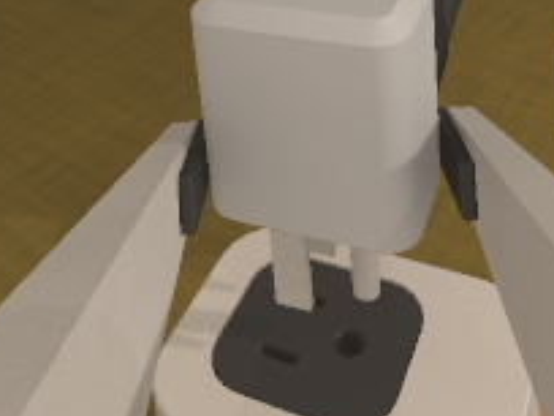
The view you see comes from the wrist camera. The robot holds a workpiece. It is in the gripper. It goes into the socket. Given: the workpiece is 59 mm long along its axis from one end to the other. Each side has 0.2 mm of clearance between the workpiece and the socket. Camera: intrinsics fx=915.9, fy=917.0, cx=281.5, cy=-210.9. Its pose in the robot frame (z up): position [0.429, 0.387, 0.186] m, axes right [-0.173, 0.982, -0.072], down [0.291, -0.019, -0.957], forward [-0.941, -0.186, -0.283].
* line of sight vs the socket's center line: 43°
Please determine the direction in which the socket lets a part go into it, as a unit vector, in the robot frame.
[0.00, 0.00, -1.00]
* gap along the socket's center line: 10 mm
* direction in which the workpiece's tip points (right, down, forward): [0.08, 0.96, 0.26]
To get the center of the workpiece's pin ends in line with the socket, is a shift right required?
no
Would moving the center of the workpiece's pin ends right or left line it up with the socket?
left
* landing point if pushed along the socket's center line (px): x=338, y=330
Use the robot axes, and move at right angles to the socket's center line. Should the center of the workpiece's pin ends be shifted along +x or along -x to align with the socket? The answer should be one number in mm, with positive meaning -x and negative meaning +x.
-1
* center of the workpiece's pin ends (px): x=335, y=284
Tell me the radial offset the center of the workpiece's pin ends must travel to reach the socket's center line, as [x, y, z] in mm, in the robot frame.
[0.9, -3.4, 0.0]
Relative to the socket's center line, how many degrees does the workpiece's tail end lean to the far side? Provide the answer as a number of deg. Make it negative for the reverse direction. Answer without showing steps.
+1
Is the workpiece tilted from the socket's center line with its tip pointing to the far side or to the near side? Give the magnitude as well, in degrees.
near side, 1°
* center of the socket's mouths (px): x=318, y=333
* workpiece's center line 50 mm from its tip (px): x=314, y=32
